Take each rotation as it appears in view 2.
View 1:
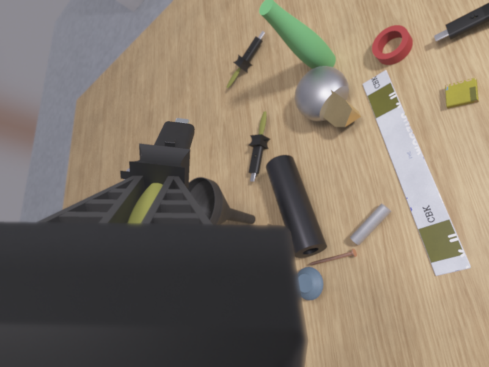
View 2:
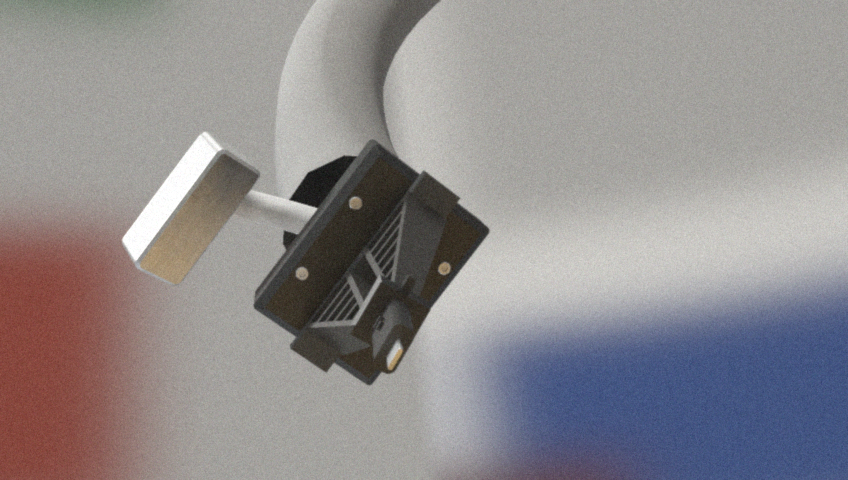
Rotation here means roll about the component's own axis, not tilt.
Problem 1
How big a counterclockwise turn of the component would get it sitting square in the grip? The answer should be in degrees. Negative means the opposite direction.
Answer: -7

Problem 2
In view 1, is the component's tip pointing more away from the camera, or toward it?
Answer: away
